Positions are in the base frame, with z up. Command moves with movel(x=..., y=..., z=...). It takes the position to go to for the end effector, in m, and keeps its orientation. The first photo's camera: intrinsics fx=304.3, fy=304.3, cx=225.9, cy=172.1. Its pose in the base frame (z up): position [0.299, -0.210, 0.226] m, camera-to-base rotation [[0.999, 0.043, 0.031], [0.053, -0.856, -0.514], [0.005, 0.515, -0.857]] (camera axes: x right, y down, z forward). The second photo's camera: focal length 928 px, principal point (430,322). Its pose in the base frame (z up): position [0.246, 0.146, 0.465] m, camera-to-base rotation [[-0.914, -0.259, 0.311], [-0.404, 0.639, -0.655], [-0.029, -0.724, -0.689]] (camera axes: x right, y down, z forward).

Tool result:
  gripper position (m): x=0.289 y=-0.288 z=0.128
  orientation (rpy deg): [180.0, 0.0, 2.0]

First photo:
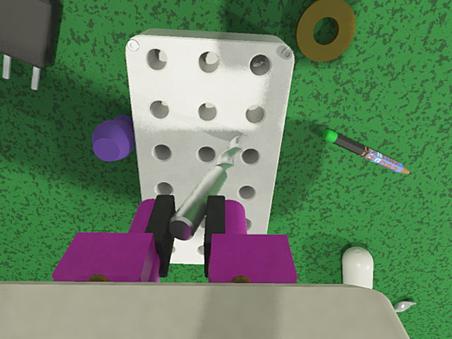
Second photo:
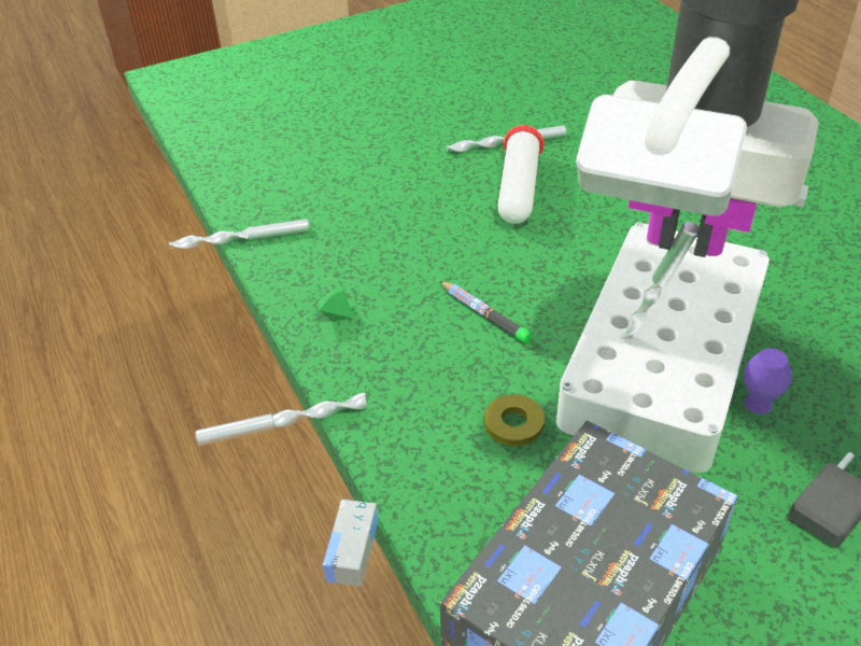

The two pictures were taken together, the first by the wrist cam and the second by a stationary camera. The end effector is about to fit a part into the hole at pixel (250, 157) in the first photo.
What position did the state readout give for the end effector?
x=0.289 y=-0.288 z=0.128
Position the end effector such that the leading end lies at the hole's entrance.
movel(x=0.296, y=-0.302, z=0.127)
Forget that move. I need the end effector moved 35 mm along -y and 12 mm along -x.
movel(x=0.277, y=-0.323, z=0.128)
